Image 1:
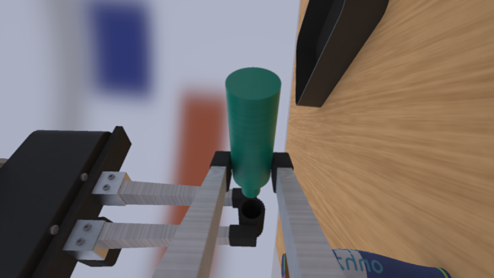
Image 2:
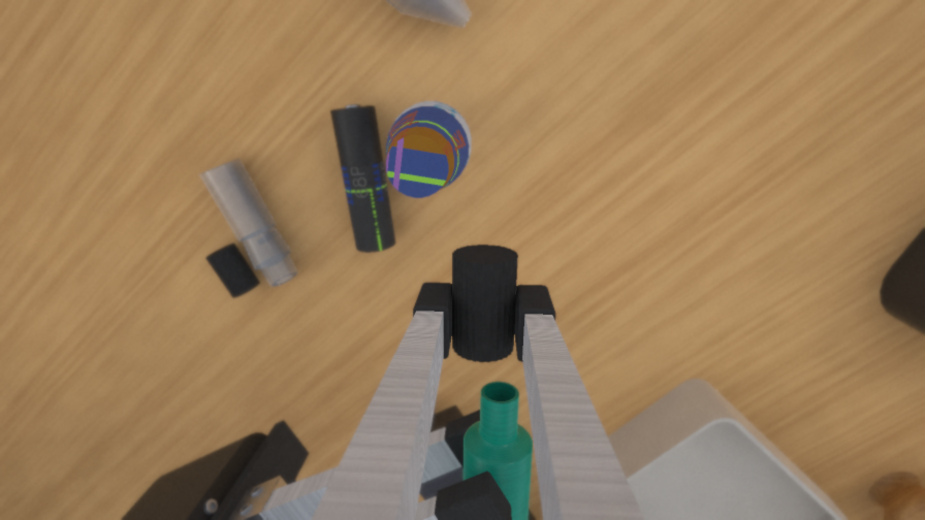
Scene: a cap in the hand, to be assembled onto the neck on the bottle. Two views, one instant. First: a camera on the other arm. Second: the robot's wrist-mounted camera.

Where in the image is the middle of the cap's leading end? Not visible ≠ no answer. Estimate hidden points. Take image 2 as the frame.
(482, 346)
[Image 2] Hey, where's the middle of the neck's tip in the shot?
(499, 391)
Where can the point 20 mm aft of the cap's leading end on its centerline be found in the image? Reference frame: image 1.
(251, 223)
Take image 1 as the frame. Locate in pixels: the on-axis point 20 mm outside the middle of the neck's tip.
(250, 206)
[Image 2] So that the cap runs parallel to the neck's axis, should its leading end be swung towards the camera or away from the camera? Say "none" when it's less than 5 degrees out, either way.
none
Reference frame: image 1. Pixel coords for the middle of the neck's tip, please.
(251, 189)
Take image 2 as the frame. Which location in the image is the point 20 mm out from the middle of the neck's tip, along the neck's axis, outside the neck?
(502, 325)
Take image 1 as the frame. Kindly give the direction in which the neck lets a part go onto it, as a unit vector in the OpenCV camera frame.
[0.00, -0.68, -0.74]
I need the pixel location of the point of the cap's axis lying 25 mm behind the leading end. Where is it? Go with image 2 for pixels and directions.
(484, 257)
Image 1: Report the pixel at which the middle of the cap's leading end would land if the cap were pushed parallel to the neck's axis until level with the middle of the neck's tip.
(251, 197)
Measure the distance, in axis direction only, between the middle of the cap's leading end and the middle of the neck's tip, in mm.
13 mm
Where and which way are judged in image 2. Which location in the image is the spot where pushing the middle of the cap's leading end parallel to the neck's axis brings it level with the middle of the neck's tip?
(481, 389)
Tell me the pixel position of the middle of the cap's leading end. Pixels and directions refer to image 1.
(251, 208)
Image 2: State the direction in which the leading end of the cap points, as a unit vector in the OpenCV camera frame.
[-0.01, 0.95, 0.32]
